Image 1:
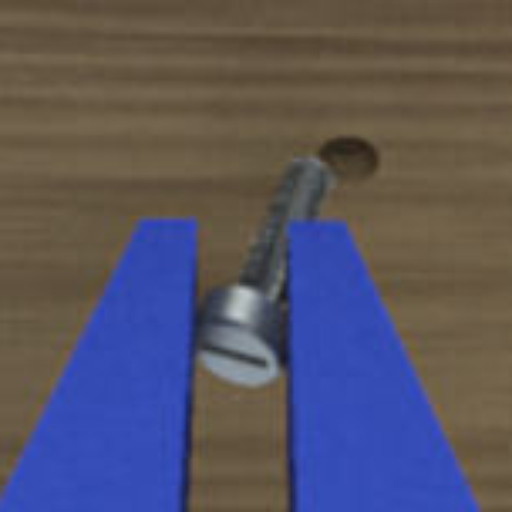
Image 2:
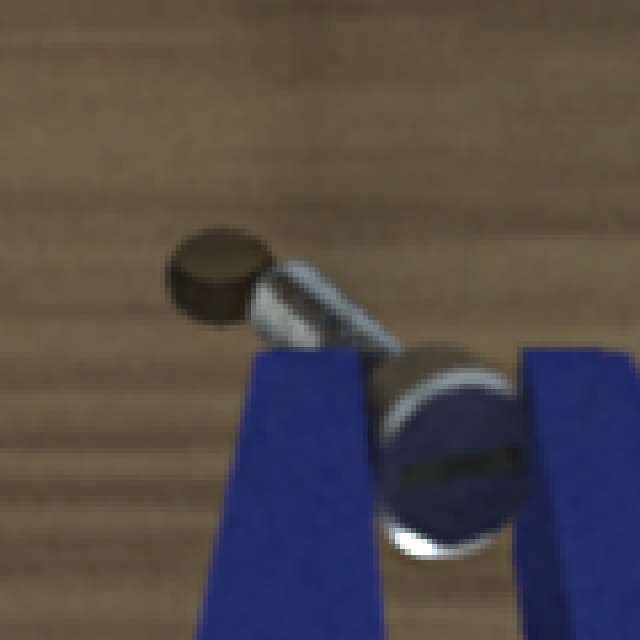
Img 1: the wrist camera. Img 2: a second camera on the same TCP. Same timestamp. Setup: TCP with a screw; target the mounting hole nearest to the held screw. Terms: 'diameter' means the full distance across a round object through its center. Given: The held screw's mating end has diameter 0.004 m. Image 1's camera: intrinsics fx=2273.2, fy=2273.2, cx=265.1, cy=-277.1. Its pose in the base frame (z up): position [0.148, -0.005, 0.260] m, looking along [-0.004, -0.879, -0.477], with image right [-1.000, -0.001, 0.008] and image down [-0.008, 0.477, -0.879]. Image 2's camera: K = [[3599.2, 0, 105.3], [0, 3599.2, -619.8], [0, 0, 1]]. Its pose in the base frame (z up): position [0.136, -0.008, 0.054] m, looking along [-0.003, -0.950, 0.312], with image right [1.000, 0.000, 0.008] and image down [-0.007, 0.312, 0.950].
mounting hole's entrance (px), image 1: (347, 161)
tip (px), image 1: (311, 172)
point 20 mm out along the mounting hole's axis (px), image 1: (355, 338)
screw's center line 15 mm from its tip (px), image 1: (248, 320)
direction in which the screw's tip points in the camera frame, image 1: [0.33, -0.60, 0.73]
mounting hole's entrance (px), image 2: (222, 277)
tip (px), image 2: (289, 302)
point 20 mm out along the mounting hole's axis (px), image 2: (237, 554)
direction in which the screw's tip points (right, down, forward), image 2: [-0.33, -0.12, 0.94]
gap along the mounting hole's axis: 2 mm
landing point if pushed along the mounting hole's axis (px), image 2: (287, 281)
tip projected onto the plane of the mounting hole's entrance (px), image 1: (311, 158)

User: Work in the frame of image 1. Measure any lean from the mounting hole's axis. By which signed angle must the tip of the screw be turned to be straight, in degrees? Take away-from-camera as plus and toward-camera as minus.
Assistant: +9.9°

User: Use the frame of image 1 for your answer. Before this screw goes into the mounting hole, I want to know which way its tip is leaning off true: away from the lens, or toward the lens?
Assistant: Toward the lens

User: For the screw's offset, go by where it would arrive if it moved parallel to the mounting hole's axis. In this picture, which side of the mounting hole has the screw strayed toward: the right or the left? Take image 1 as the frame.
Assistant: It has strayed toward the left.

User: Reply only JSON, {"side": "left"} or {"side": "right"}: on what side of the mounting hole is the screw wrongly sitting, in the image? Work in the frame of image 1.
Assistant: {"side": "left"}

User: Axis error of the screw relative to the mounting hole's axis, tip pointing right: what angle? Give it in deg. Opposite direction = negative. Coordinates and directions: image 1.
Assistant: 19.6

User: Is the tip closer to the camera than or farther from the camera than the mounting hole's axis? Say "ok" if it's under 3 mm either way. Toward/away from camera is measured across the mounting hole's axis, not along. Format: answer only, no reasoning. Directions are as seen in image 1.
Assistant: ok

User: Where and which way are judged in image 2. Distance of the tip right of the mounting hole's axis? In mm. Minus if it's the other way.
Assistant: 3
